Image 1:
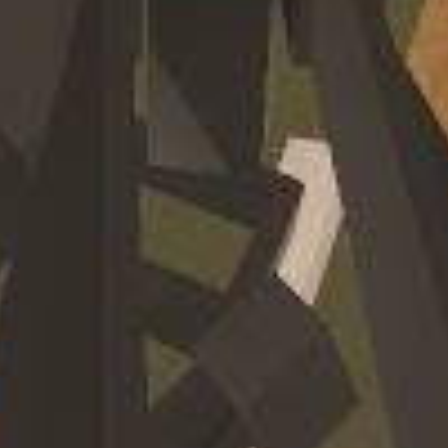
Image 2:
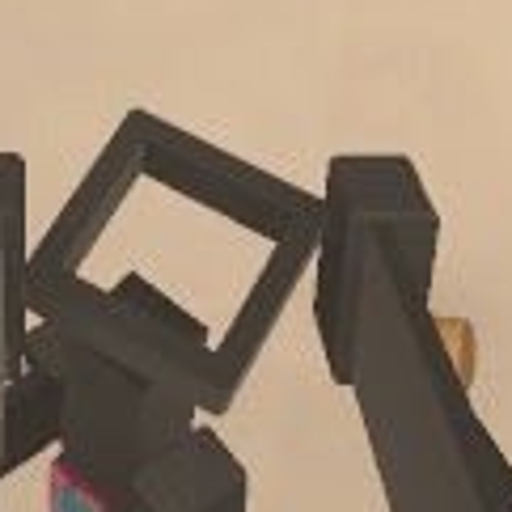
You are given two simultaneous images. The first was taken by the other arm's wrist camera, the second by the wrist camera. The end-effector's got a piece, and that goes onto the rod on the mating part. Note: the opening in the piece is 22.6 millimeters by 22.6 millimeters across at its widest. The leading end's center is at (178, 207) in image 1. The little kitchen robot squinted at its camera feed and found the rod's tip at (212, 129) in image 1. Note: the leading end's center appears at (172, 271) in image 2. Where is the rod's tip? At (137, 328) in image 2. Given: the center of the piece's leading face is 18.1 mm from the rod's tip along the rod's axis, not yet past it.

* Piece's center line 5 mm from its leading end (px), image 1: (173, 232)
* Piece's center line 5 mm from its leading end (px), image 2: (175, 255)
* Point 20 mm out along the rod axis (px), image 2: (146, 245)
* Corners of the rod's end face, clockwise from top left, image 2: (65, 329), (132, 270), (209, 328), (142, 392)
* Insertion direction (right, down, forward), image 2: [0.00, 0.72, 0.69]
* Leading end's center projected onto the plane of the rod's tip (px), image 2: (163, 345)
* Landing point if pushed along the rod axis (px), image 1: (179, 121)

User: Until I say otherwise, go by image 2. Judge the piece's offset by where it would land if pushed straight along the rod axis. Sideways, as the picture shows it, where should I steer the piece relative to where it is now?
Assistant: Further left

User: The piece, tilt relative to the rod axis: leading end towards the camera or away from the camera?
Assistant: Away

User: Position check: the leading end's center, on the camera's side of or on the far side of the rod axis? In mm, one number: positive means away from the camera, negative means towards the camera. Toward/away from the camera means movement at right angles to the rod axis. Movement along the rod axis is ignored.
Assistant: -2.3

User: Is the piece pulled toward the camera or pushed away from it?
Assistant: pulled

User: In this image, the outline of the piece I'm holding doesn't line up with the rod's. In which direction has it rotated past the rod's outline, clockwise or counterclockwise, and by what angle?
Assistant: Counterclockwise, 12°.

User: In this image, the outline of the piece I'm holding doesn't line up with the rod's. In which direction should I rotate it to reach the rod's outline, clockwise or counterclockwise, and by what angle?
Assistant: Clockwise, 12°.

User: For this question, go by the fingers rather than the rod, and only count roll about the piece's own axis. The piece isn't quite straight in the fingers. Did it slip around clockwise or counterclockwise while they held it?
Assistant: It slipped around clockwise, 31 degrees.
